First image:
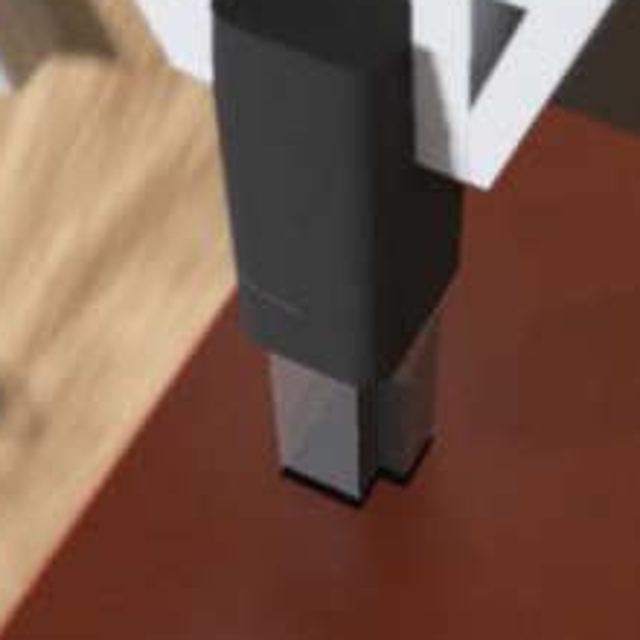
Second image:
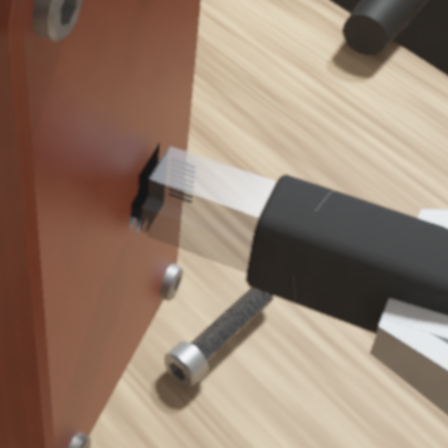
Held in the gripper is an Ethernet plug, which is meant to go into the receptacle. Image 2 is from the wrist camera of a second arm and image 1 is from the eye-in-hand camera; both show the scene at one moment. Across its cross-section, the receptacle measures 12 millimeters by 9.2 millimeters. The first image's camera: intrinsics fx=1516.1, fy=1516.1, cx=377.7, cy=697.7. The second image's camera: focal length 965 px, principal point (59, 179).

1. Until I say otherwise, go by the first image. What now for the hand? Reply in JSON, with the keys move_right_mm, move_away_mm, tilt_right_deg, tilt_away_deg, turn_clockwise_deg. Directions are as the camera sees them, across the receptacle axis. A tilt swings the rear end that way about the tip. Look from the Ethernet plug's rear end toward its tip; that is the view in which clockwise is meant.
{"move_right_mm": 0.0, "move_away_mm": 0.0, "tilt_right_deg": 0, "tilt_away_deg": 0, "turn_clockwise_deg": 0}
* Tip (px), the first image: (355, 424)
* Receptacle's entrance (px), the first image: (355, 434)
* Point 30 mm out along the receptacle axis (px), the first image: (348, 147)
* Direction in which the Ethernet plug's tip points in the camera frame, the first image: [0.00, 0.41, 0.91]
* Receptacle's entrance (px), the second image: (147, 188)
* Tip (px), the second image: (157, 191)
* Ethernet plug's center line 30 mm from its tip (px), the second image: (377, 269)
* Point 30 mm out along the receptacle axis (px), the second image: (367, 266)
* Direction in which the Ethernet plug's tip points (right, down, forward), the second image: [-0.88, -0.32, 0.34]
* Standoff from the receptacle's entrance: 1.4 mm
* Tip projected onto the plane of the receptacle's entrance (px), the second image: (147, 188)
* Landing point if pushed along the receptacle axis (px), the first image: (355, 434)
